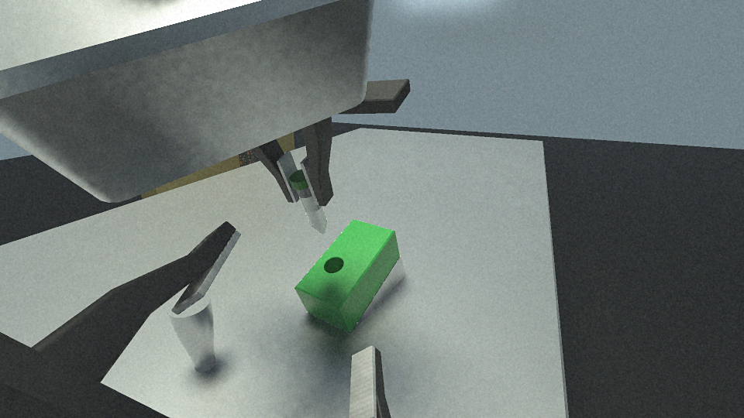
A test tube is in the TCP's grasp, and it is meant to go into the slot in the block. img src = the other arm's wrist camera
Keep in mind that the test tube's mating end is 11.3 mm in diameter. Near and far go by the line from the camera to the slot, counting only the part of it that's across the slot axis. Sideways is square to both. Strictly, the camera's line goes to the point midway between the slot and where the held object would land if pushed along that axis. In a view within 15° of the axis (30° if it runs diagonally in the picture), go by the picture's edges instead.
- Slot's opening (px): (333, 264)
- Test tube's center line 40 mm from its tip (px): (304, 184)
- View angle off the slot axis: 44°
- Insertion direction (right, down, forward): [0.19, 0.77, 0.61]
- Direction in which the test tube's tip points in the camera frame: [0.19, 0.77, 0.61]
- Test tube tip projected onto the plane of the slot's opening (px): (335, 265)
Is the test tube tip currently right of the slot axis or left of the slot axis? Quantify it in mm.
Right, 1.0 mm
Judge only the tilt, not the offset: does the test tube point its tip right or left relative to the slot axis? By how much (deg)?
0°
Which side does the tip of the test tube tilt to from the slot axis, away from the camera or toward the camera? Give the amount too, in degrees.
0°
